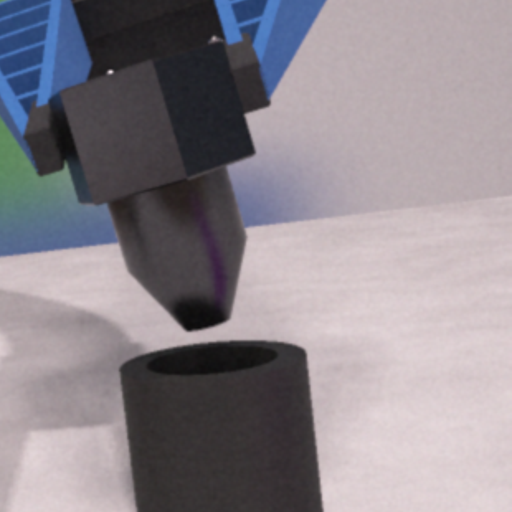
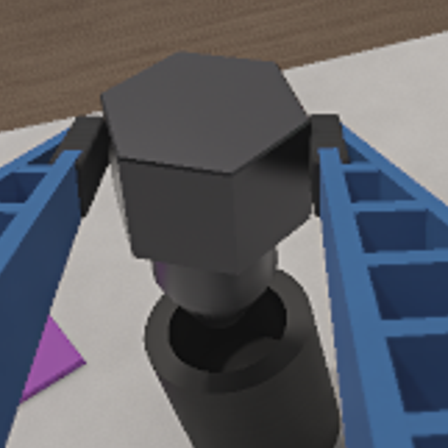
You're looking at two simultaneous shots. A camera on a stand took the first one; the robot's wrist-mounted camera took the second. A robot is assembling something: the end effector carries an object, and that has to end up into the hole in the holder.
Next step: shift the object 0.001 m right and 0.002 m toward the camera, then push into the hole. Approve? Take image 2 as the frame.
Not yet. That move goes the wrong way. Swing the object's top 10° left, pivoting on its lower end. Shift the object 0.001 m right and 0.002 m away from the camera. Then push it straight in.
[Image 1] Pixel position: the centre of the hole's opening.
(211, 359)
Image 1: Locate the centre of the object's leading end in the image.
(207, 323)
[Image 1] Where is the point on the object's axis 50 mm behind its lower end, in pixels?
(140, 101)
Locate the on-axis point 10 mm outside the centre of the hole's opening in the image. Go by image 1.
(206, 314)
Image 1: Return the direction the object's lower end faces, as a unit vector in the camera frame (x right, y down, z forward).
[0.30, 0.95, 0.07]
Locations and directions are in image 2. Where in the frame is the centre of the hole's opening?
(226, 323)
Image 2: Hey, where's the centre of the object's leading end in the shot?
(218, 311)
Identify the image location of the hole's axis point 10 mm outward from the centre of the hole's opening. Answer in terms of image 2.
(216, 296)
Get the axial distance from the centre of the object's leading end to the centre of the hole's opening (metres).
0.007 m
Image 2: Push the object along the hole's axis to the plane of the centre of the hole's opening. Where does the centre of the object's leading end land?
(226, 331)
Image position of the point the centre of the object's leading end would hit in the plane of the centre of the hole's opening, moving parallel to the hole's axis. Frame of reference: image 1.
(211, 357)
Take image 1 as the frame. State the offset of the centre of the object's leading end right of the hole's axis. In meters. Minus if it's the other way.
0.000
